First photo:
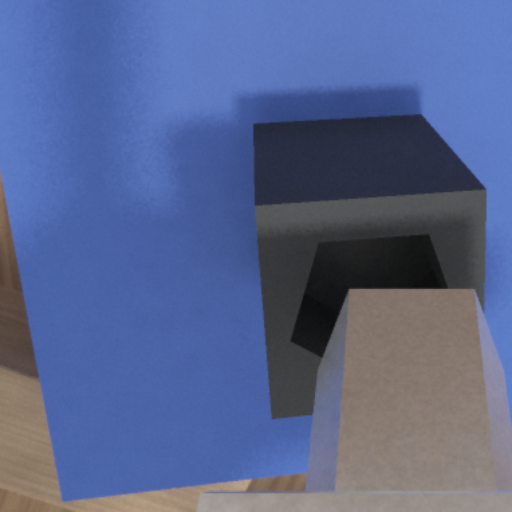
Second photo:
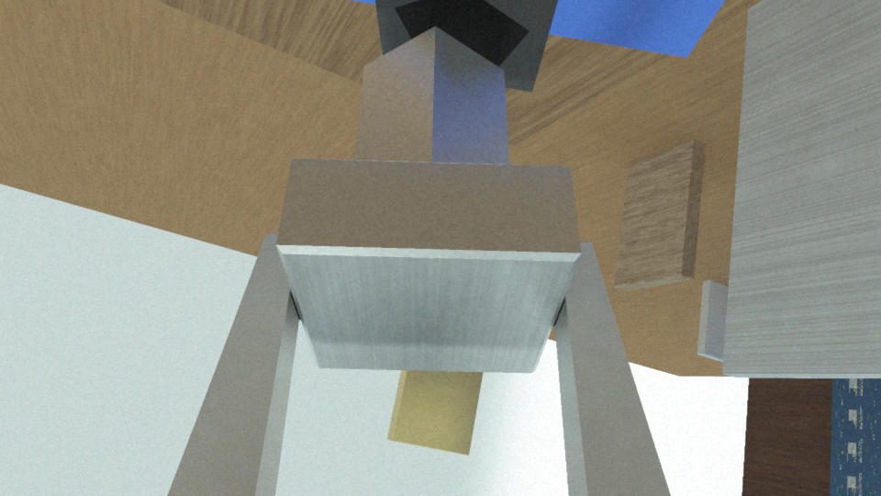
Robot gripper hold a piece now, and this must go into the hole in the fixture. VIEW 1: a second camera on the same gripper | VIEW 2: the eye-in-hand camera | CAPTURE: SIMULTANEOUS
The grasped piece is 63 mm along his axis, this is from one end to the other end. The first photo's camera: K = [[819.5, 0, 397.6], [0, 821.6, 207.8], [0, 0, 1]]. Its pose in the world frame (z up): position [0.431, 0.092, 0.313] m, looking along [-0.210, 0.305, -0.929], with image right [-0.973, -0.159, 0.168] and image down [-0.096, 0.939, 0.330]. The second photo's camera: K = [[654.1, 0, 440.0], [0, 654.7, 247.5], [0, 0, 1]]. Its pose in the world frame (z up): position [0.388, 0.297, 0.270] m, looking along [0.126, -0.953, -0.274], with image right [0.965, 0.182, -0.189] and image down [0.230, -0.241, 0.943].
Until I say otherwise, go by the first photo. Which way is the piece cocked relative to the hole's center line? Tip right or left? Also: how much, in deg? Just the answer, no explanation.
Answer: right, 14 degrees
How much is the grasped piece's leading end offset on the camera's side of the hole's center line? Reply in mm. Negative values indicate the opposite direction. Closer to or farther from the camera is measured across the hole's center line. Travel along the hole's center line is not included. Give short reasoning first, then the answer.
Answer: The first photo: tip at (411, 349), hole at (376, 307)
The second photo: tip at (433, 85), hole at (460, 32)
Let g be the gap along the axis, d the offset away from the first photo's camera, and s the offset to the right in the first photo
s ≈ 3.4 mm
In the first photo it looks 8.6 mm out along the axis: 0.46 g + 0.89 d - 0.02 s = 8.6
In the second photo it looks 13.0 mm out along the axis: 0.83 g - 0.52 d + 0.2 s = 13.0
Solving: g = 15.8 mm, d = 1.6 mm
Answer: -1.6
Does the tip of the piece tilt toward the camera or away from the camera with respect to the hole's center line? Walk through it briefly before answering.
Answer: Tip at (411, 349)
20 mm back along its center line: (412, 446)
If it were straight, that would be at (435, 415)
The difference has a component of 26.0 px away from the camera
At about 5.57 px/mm, that's 26.0 / 5.57 = 4.7 mm
Its back end leans asin(4.7 / 20) = 14° that way, so its tip points toward the camera
Answer: toward
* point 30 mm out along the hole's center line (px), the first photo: (404, 393)
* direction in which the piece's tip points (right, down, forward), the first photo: [0.00, -0.60, 0.80]
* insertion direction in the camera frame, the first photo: [-0.17, -0.33, 0.93]
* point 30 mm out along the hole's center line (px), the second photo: (437, 142)
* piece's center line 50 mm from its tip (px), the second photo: (428, 263)
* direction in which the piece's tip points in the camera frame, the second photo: [0.01, -0.84, 0.54]
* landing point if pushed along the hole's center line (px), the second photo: (446, 29)
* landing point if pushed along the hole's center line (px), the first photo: (395, 308)
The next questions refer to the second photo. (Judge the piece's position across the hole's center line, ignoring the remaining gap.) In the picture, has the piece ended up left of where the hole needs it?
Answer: Yes
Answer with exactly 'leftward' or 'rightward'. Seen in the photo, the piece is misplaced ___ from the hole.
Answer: leftward
